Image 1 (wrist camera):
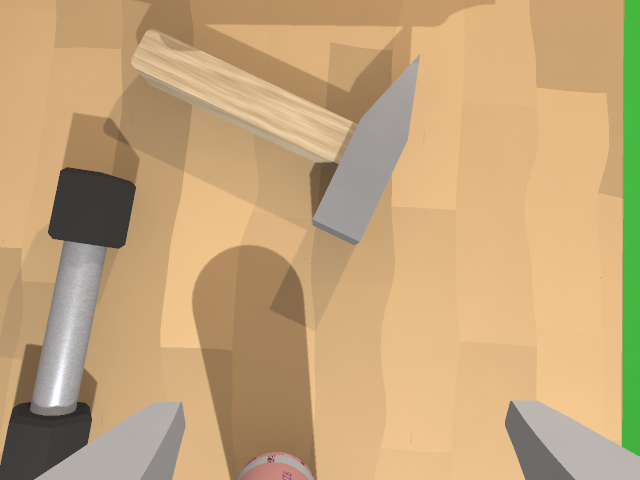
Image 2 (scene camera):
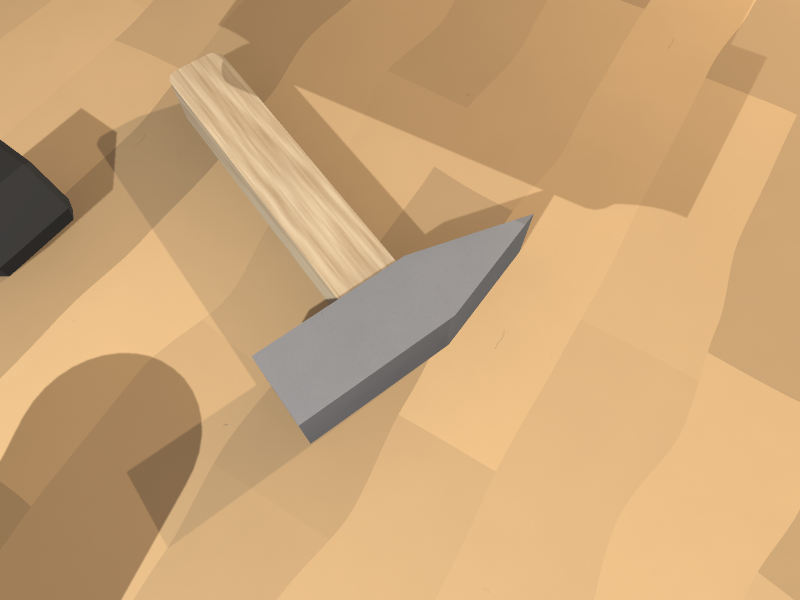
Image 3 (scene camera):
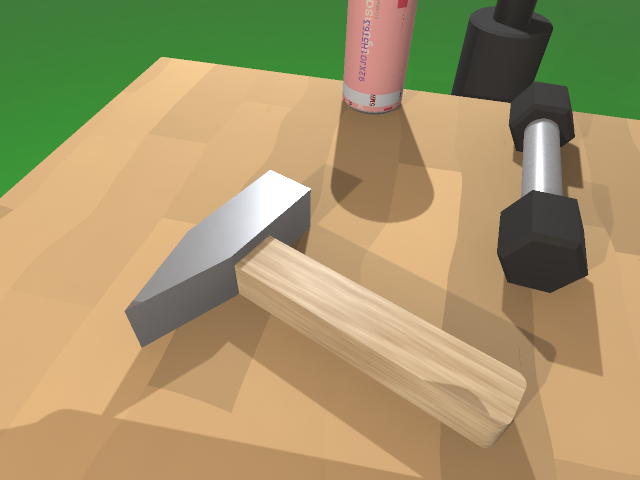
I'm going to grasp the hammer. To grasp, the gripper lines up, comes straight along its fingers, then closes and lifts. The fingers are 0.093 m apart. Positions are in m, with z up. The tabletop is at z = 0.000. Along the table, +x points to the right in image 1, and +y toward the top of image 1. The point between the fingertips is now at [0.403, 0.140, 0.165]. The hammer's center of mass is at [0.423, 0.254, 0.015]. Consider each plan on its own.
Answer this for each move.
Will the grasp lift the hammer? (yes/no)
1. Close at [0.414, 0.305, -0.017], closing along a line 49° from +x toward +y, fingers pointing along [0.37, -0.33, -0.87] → no
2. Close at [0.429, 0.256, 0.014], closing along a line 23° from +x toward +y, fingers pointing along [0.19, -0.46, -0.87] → no
